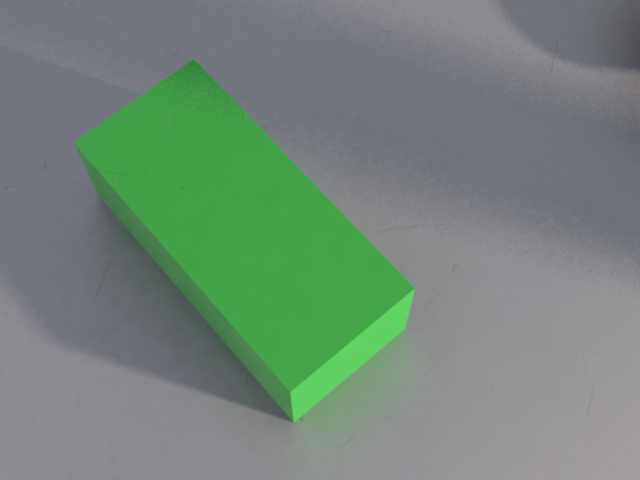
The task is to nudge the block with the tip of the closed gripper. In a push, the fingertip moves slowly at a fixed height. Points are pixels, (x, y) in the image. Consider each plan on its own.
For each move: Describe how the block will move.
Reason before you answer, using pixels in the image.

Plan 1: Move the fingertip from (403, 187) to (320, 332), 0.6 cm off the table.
Center of mass: (242, 237)
Looking along the push, its line passes 3.7 cm left of the center of mass.
Pushing on the left turns it clockwise.
Answer: It slides, and turns clockwise by about 30° (seen from above).

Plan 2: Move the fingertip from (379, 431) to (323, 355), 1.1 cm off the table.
Center of mass: (242, 237)
The line of the push goes through the center of mass.
That leaves almost no lever to turn it.
Answer: It slides along with almost no turn.

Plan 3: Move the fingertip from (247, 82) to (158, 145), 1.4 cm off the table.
Center of mass: (242, 237)
Looking along the push, its line passes 4.9 cm right of the center of mass.
Pushing on the right turns it counterclockwise.
Answer: It slides, and turns counterclockwise by about 25° (seen from above).

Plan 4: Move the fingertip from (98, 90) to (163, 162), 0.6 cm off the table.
Center of mass: (242, 237)
The line of the push goes through the center of mass.
That leaves almost no lever to turn it.
Answer: It slides along with almost no turn.

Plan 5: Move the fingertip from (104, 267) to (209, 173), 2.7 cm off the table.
Center of mass: (242, 237)
Looking along the push, its line passes 2.2 cm left of the center of mass.
Pushing on the left turns it clockwise.
Answer: It slides, and turns clockwise by about 30° (seen from above).

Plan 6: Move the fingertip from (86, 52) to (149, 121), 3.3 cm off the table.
Center of mass: (242, 237)
The line of the push goes through the center of mass.
That leaves almost no lever to turn it.
Answer: It slides along with almost no turn.
